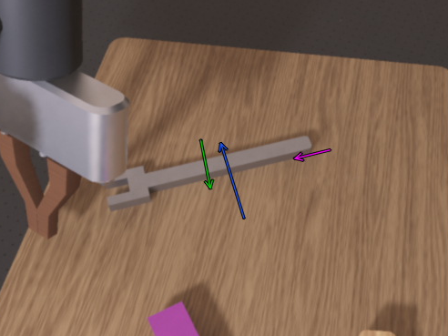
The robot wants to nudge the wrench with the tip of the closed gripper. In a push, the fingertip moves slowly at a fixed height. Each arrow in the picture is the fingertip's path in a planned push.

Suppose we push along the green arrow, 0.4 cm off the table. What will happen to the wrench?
It slides, and turns clockwise by about 25° (seen from above).
